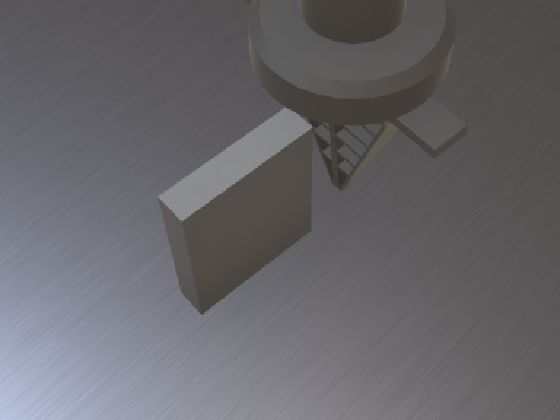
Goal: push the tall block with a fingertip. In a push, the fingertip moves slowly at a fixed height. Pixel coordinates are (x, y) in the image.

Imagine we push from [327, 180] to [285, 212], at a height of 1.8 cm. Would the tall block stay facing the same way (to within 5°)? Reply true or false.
true

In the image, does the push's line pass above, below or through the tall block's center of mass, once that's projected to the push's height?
Through it

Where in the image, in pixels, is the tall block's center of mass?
[242, 215]
